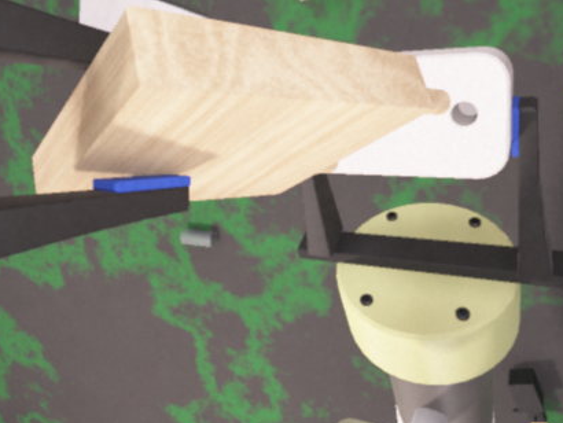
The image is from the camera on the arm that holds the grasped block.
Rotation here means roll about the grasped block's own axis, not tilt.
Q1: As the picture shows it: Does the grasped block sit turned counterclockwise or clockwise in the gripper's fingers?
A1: Counterclockwise
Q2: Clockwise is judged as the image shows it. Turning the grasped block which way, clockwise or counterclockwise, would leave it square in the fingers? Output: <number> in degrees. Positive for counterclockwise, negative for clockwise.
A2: -24
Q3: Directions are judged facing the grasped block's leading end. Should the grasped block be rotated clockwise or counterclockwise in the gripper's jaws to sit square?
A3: Counterclockwise
